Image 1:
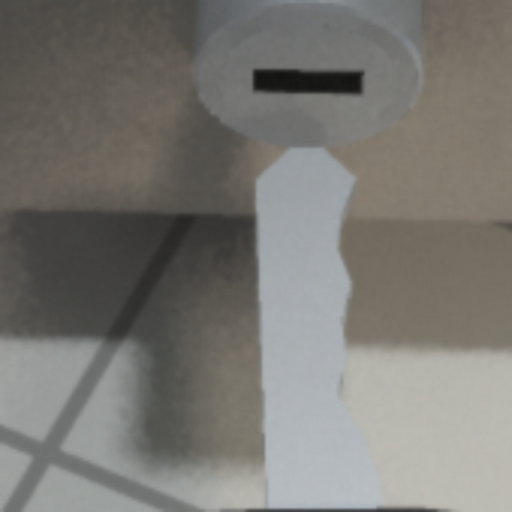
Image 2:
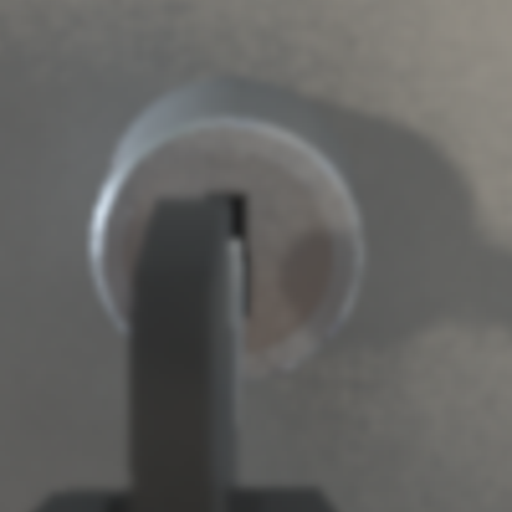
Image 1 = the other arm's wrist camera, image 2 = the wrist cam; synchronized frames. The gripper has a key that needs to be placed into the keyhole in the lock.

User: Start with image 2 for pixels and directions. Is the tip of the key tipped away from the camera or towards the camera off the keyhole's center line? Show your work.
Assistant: If it were straight, the key would be seen about 16° from end-on
It's seen about 14° from end-on
Its tail end leans 16 - 14 = 2° towards the camera, so its tip points away from the camera
Answer: away
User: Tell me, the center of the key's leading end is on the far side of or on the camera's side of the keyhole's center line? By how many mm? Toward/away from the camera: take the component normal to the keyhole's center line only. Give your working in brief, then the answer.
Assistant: Image 2: tip at [225, 287], keyhole at [227, 255]
Image 1: tip at [306, 156], keyhole at [308, 81]
Let g be the gap along the axis, d the offset away from image 2's camera, and s the offset to the right in image 2
s ≈ 0.0 mm
In image 2 it looks 2.0 mm out along the axis: 0.26 g + 0.96 d = 2.0
In image 1 it looks 5.6 mm out along the axis: 0.77 g - 0.08 d + 0.63 s = 5.6
Solving: g = 7.3 mm, d = 0.1 mm
Answer: far side, 0.1 mm
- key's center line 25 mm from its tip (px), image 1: [320, 442]
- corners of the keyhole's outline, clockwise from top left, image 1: [253, 68], [363, 70], [362, 94], [253, 91]
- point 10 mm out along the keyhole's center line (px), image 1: [307, 185]
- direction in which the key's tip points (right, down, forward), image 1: [0.00, -0.78, 0.63]
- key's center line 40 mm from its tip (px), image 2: [196, 490]
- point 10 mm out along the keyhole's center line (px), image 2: [224, 298]
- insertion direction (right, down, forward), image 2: [-0.01, -0.41, 0.91]
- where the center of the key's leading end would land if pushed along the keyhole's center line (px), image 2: [228, 256]
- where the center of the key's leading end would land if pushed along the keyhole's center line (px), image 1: [306, 81]
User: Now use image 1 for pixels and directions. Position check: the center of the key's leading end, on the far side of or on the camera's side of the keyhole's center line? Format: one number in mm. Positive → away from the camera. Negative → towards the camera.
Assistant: 0.0
